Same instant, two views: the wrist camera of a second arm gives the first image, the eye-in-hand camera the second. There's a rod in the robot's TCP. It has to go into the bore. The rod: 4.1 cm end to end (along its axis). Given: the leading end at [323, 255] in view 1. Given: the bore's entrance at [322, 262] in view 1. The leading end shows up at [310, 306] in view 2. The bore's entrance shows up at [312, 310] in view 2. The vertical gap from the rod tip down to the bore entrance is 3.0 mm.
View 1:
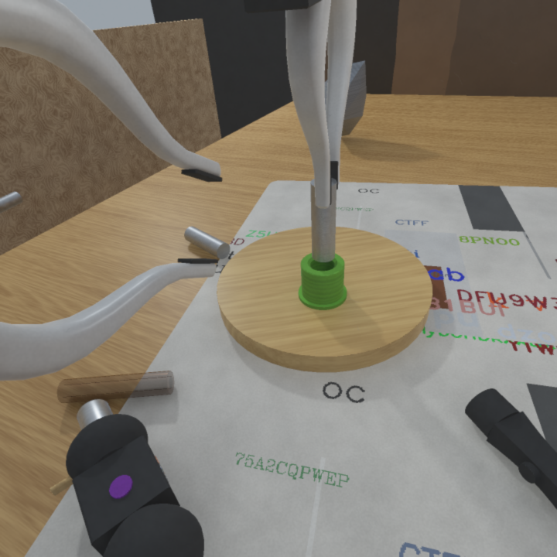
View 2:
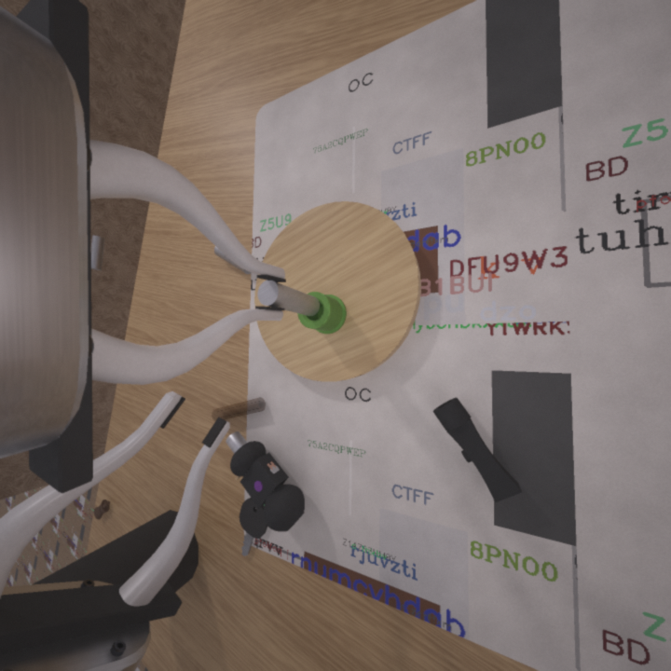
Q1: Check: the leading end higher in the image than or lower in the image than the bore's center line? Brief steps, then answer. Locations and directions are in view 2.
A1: Leading end at [310, 306], bore at [312, 310]
Gap along the axis ≈ 3.0 mm
Pushed straight in, it lands at [313, 306]
Its miss has a component of 3.1 px toward the top of the picture
Scale that way ≈ 1.61 px/mm
Offset = 3.1 / 1.61 = 1.9 mm
=> higher

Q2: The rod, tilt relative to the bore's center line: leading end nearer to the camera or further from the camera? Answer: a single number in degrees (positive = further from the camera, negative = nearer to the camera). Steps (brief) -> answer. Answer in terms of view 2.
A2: Leading end at [310, 306]
30 mm back along its center line: [281, 297]
If it were straight, that would be at [281, 297]
The difference has a component of 0.0 px further from the camera
At about 1.58 px/mm, that's 0.0 / 1.58 = 0.0 mm
Its rear end leans asin(0.0 / 30) = 0° that way
=> 0
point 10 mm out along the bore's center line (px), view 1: [322, 246]
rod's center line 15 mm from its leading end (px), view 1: [323, 231]
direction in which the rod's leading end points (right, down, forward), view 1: [0.07, 0.80, 0.59]
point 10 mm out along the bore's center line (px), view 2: [304, 307]
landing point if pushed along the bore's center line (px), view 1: [323, 260]

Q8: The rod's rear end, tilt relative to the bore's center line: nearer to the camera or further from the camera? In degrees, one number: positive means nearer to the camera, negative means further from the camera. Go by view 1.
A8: 0

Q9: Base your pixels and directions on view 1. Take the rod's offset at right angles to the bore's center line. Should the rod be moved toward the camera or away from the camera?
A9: toward the camera

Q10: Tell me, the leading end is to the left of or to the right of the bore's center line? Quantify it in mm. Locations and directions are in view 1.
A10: 0.5 mm right
